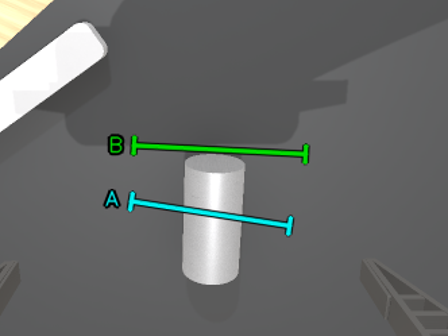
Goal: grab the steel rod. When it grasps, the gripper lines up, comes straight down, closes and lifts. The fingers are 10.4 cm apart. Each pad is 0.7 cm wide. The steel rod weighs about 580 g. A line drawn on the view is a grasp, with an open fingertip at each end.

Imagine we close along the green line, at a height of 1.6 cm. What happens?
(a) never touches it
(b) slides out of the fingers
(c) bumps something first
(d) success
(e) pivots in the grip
a
